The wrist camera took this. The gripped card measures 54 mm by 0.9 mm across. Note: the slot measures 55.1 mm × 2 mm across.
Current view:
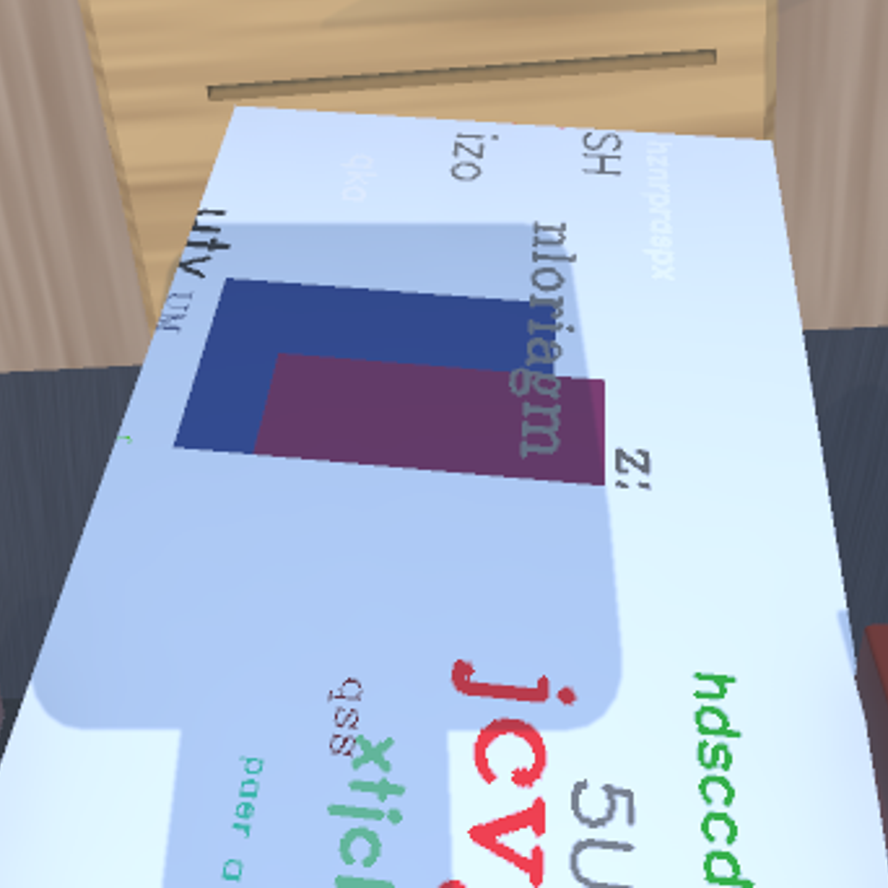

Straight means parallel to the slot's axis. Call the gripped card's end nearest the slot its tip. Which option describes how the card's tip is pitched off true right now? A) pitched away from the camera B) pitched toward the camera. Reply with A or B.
B

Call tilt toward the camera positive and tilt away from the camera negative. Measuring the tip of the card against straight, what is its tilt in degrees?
+5°

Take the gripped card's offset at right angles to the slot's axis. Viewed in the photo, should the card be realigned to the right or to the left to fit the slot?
Left

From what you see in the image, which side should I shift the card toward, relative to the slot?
The left

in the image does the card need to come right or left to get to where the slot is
left

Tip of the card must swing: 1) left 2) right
1

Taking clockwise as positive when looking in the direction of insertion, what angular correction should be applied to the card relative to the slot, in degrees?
-5°
